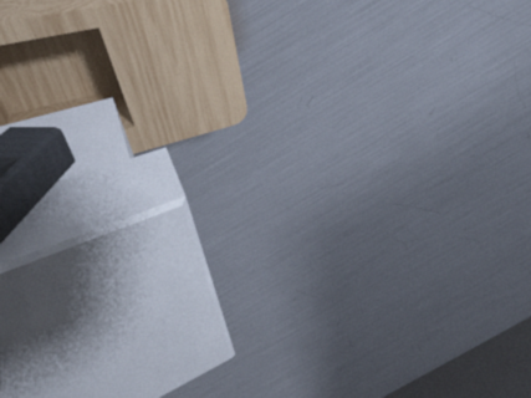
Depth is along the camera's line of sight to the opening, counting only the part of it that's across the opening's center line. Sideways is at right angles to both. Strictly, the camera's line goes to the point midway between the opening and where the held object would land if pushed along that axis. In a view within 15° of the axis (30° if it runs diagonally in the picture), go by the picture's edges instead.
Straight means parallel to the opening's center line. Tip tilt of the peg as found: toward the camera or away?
As found, the tip is tilted 4° away from the camera.
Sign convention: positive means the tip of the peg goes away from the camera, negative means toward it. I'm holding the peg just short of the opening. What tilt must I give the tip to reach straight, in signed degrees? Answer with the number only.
-4
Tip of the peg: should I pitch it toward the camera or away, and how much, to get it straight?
Toward, 4°
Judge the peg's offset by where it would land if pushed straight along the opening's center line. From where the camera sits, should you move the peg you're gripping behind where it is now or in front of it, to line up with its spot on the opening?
In front
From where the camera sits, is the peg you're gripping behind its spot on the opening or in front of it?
Behind
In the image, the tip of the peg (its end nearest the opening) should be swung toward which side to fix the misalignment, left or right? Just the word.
right
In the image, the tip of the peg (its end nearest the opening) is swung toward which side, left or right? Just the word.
left
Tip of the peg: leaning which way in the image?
Left
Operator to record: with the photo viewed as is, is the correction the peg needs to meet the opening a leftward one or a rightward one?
Leftward
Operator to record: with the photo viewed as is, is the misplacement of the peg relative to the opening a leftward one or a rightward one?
Rightward
